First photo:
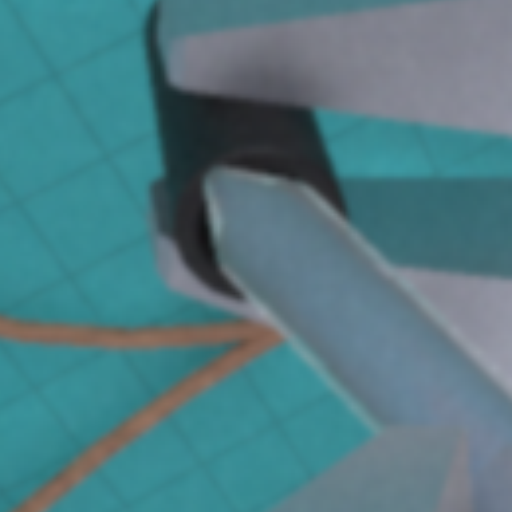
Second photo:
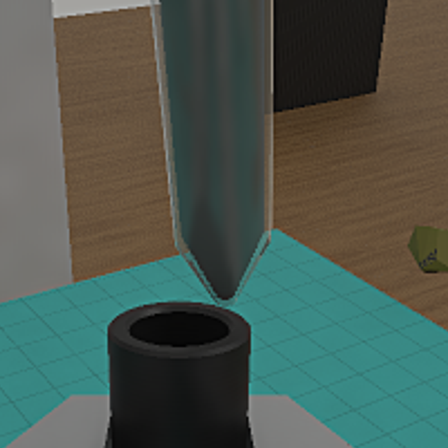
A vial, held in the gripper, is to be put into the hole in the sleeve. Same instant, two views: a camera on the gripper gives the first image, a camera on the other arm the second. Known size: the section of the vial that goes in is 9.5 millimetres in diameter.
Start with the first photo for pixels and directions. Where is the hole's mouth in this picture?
(262, 229)
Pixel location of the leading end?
(218, 180)
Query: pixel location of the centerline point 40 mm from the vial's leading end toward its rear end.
(503, 469)
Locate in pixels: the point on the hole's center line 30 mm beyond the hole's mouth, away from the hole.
(311, 426)
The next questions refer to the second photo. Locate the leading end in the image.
(225, 298)
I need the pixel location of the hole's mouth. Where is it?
(179, 325)
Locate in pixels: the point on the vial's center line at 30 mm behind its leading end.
(212, 23)
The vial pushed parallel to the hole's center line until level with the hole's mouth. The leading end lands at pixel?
(225, 310)
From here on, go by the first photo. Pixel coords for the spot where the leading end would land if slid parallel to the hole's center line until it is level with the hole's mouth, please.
(216, 173)
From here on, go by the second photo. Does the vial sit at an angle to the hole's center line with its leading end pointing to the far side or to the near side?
Far side
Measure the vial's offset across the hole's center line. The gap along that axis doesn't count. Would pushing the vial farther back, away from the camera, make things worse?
Yes
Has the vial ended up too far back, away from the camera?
Yes
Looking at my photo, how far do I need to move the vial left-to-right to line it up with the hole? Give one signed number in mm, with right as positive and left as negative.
-4.8 mm
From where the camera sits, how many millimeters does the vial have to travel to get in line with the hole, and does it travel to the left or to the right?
4.8 mm, to the left
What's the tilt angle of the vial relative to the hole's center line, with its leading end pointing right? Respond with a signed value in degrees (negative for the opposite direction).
4
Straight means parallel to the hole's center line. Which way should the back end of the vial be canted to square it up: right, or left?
It should be canted right.
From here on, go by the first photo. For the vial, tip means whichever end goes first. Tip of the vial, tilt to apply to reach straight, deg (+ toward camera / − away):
-11°
